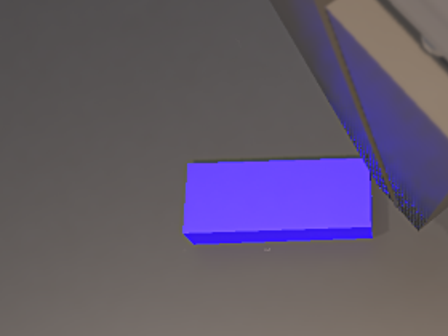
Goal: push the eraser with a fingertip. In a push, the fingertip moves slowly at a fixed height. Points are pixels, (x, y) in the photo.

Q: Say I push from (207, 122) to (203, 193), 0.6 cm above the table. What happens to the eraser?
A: It slides, and turns counterclockwise by about 30° (seen from above).
